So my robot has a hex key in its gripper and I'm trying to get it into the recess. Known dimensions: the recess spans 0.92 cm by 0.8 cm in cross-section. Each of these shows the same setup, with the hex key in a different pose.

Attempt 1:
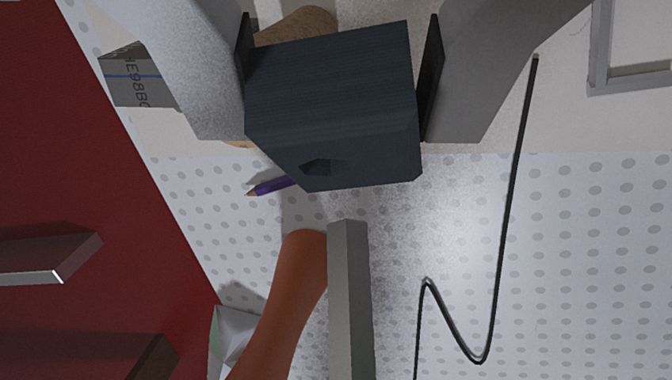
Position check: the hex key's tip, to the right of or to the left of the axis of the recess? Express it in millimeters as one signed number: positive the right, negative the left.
3.5

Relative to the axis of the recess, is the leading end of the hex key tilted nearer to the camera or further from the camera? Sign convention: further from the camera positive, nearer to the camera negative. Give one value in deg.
6

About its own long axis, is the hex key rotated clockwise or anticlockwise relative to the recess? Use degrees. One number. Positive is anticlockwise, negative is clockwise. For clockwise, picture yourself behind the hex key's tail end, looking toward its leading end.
-7

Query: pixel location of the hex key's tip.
(347, 224)

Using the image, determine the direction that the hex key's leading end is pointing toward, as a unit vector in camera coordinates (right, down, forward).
[-0.03, -0.92, 0.39]

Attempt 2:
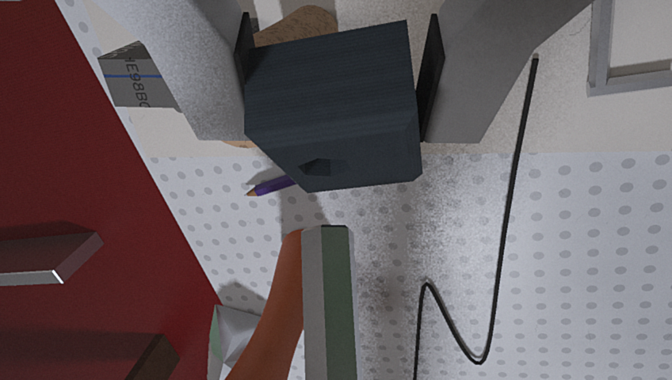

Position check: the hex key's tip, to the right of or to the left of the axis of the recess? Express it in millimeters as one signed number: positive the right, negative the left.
0.0

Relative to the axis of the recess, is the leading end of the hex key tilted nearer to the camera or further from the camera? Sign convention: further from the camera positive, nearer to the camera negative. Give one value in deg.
0

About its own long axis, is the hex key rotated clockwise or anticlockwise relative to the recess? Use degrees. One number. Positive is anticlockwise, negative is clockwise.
0

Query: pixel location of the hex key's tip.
(327, 229)

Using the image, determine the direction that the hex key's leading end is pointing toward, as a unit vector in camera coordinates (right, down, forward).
[-0.05, -0.96, 0.29]
